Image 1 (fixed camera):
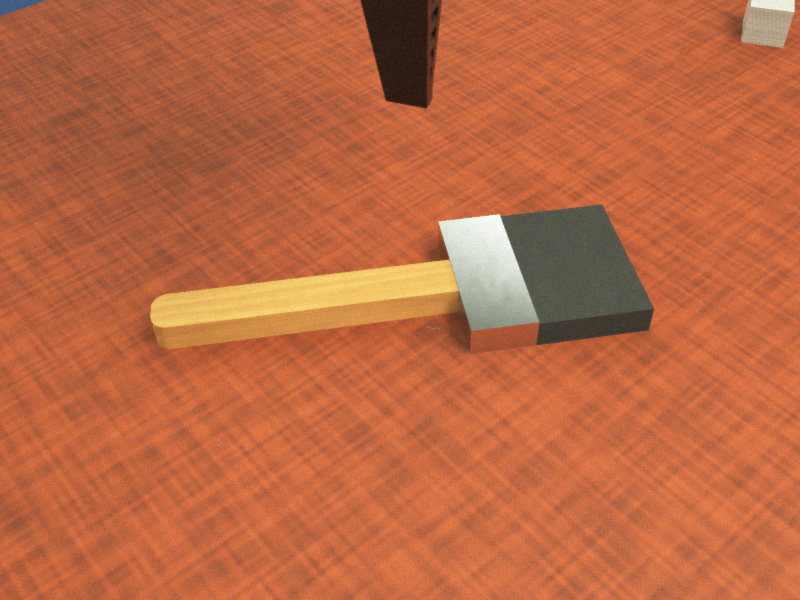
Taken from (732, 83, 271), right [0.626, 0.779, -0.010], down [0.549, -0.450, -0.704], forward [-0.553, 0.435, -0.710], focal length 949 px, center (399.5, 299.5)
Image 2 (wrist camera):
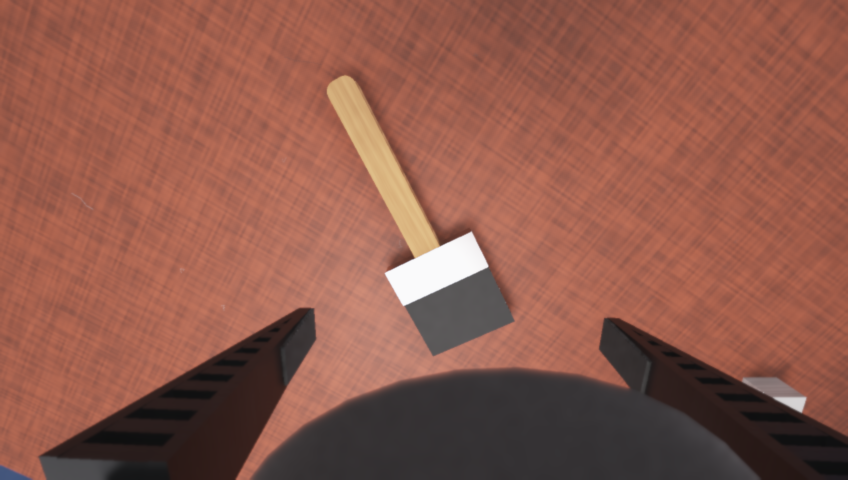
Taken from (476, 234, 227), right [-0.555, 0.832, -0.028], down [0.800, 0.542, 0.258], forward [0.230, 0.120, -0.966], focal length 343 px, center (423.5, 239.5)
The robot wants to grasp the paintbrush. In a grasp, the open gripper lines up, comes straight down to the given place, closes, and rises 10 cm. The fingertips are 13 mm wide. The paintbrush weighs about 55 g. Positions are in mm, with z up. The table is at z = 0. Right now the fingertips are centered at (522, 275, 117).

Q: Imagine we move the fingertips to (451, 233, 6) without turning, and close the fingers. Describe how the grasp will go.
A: A finger hits the paintbrush on the way in.

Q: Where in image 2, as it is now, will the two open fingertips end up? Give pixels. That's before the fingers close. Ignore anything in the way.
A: (373, 109) and (540, 113)

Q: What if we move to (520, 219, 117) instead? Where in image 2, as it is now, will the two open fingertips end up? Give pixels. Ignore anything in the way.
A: (174, 232) and (475, 241)

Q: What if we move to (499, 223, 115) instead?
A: (215, 187) and (522, 195)

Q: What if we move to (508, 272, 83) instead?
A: (351, 256) and (580, 263)

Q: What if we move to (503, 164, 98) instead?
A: (93, 99) and (372, 105)

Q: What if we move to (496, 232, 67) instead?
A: (299, 181) and (516, 187)

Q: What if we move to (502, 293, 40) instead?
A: (406, 245) and (585, 250)

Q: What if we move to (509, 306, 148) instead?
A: (400, 397) and (776, 412)
